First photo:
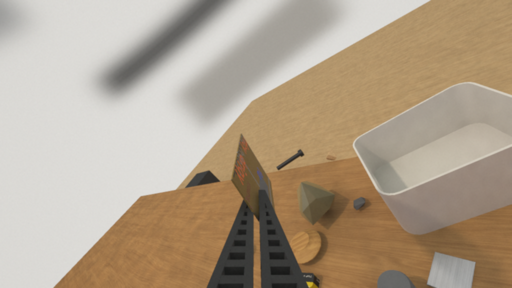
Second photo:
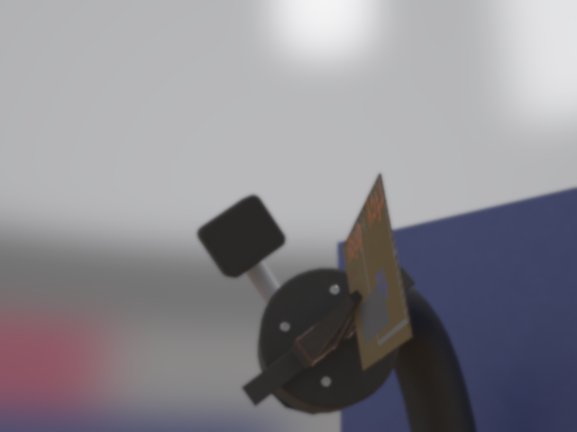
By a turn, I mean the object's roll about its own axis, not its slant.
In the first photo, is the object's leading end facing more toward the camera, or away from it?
Away
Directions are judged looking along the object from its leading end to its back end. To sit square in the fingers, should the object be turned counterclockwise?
Yes
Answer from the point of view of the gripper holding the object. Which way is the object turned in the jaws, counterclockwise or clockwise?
Counterclockwise
